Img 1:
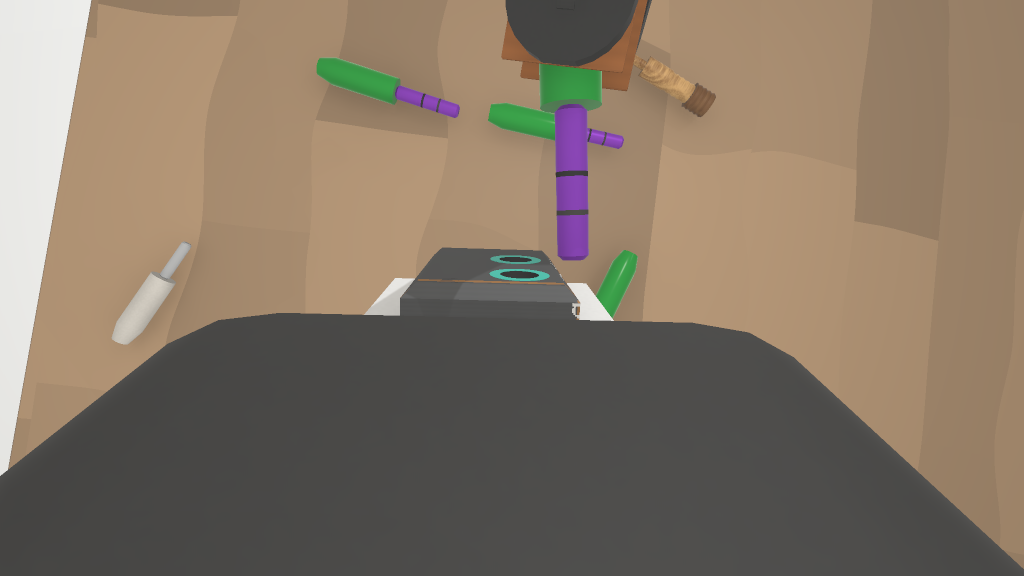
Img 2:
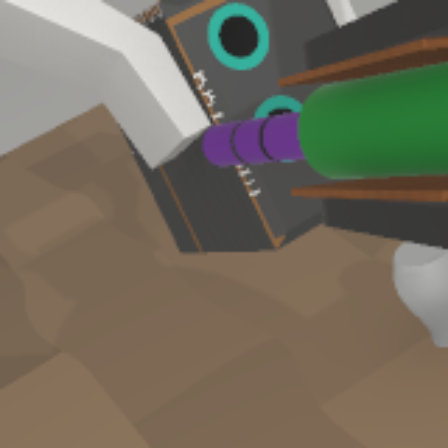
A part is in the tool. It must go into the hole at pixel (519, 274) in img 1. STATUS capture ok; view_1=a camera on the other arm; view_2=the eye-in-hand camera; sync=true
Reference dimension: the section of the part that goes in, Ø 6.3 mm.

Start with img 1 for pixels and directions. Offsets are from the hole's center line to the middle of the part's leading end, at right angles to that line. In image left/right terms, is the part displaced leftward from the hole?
No

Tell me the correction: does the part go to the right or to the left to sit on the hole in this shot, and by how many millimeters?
To the left, 9.9 millimeters

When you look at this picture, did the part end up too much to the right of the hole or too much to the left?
right

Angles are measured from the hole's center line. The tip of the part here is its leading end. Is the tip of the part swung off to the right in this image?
Yes.

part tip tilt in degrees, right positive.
4

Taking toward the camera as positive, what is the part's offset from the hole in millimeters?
-14.8 mm

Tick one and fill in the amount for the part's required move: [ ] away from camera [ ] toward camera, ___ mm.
Toward camera, 14.8 mm

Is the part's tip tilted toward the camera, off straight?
Yes.

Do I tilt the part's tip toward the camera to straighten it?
No.

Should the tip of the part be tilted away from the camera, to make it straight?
Yes
